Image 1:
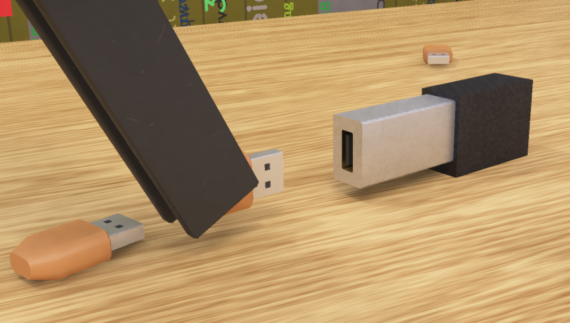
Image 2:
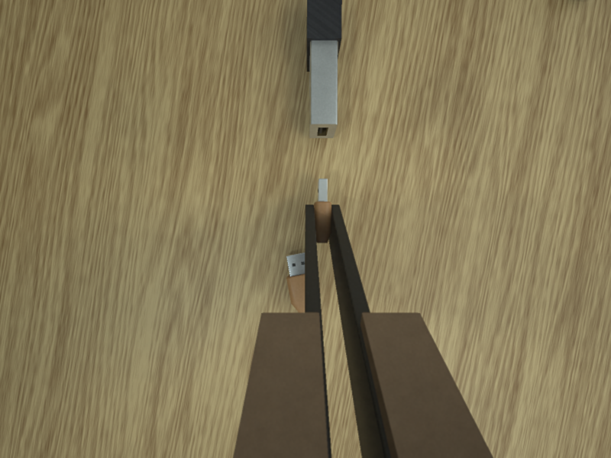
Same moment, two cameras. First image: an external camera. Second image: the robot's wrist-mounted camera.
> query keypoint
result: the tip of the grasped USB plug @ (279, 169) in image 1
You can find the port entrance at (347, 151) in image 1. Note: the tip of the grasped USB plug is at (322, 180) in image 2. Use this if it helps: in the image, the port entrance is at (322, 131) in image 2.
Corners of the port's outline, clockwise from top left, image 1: (341, 129), (352, 132), (352, 173), (341, 168)
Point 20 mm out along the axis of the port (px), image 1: (295, 164)
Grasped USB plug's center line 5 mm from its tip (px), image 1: (265, 173)
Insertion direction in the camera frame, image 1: [0.80, -0.20, 0.56]
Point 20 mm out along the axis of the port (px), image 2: (322, 169)
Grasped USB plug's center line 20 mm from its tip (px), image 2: (322, 217)
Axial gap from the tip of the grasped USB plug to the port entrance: 25.8 mm
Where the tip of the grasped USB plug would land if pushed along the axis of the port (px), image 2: (322, 131)
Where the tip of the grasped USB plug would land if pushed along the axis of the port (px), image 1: (347, 152)

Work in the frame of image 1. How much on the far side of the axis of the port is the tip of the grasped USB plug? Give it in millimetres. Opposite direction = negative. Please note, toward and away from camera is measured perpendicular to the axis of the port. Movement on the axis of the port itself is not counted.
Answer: 0.1
